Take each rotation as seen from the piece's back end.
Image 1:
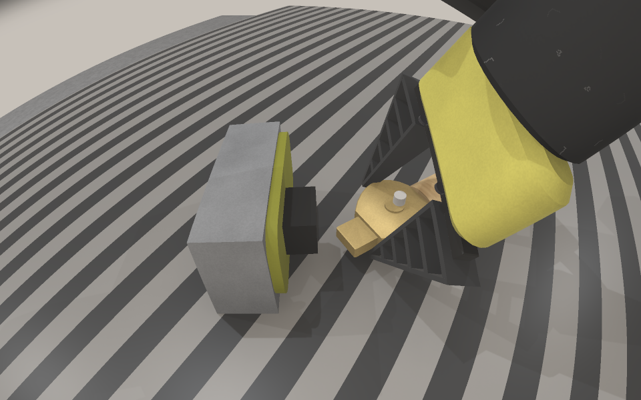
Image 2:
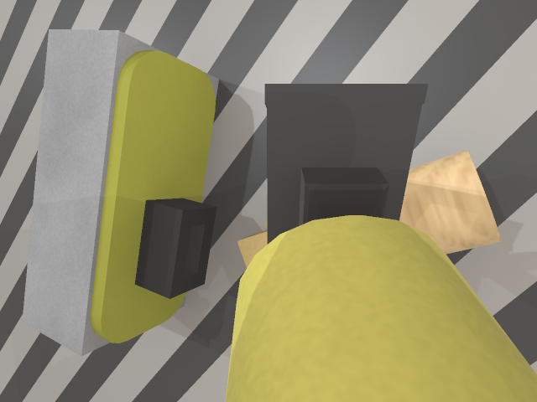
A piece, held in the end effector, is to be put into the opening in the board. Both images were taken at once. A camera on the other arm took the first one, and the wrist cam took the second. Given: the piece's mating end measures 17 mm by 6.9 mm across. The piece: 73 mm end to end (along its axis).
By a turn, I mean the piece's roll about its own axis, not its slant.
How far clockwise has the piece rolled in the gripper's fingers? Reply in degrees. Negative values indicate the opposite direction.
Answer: 19
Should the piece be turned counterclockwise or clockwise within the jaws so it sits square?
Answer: Counterclockwise
